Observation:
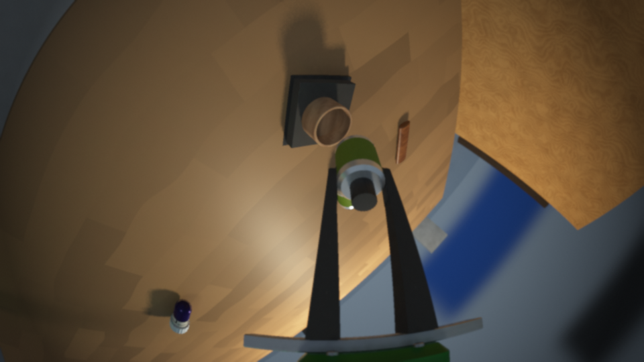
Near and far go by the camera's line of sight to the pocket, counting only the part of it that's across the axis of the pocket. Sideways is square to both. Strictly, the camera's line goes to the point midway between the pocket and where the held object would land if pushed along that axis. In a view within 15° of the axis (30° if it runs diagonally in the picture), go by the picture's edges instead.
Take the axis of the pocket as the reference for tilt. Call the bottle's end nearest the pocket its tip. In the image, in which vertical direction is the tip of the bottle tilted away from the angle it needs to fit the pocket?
Up
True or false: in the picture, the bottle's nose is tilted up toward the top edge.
True
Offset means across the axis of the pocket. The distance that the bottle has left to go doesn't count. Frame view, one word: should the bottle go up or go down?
up
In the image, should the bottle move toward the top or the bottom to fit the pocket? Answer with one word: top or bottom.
top
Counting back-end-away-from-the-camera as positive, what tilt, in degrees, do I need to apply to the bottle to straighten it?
25 degrees
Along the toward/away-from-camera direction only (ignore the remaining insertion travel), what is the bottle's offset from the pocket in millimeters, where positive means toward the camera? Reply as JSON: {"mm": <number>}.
{"mm": -4.0}
